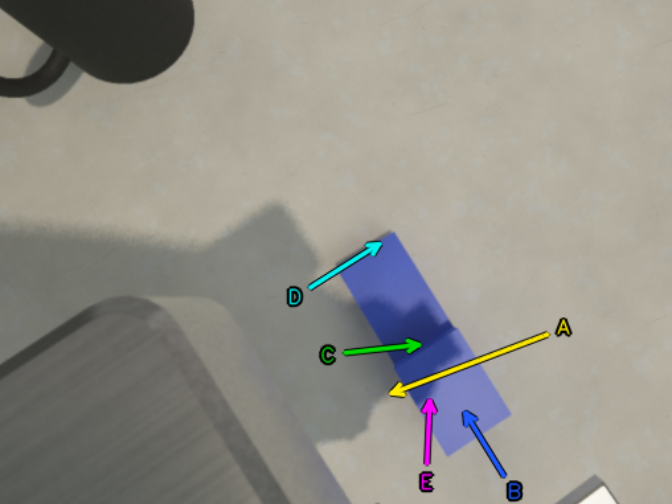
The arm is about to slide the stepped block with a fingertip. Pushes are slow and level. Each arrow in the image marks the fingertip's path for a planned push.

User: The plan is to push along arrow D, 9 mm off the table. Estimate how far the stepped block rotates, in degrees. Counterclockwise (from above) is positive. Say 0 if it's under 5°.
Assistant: -24
